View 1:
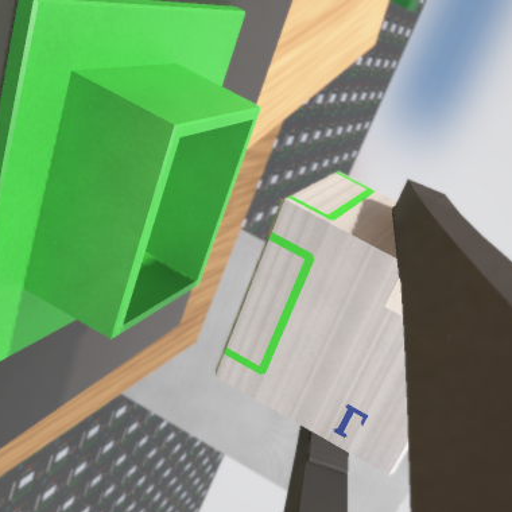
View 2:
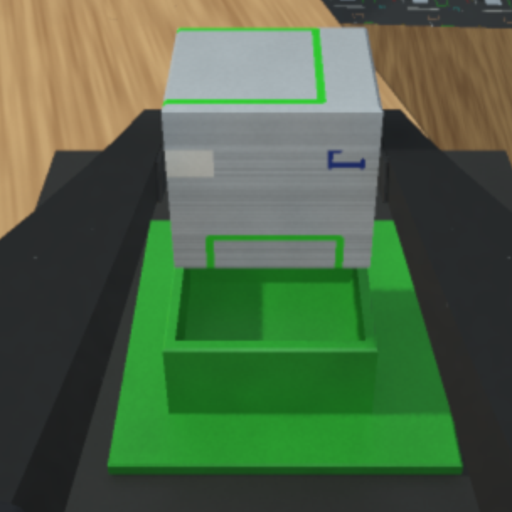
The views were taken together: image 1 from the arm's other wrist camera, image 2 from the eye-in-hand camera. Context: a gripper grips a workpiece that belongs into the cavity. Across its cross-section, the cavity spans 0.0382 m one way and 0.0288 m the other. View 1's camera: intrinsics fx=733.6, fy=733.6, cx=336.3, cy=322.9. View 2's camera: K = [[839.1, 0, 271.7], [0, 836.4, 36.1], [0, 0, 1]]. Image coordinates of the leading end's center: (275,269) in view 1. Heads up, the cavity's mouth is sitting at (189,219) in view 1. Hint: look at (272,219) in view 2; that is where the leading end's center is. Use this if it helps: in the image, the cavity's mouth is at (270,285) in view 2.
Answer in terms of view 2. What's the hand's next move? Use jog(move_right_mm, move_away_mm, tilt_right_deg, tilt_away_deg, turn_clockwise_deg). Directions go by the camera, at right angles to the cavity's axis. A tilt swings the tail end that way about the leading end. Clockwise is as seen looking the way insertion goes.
jog(-0.4, 0.3, 0, 0, 0)

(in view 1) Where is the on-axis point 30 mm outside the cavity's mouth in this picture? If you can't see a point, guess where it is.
(325,293)

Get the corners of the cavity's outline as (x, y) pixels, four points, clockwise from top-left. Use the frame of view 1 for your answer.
(179,137), (253,119), (197,280), (122,325)

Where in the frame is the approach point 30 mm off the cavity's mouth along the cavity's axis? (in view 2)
(270,178)

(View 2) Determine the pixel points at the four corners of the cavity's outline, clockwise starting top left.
(187,237), (353,237), (365,340), (175,340)

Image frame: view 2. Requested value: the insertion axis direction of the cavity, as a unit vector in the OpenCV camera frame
[0.00, 0.86, 0.52]

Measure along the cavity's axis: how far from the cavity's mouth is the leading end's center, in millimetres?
19.5 mm

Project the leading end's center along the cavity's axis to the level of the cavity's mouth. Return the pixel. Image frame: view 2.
(272,286)

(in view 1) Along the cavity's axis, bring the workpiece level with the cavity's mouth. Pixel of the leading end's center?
(188,221)

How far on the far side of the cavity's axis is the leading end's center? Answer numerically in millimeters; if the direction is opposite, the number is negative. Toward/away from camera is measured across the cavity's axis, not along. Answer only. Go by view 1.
-0.1

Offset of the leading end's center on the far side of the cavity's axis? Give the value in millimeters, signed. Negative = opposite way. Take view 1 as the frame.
-0.1
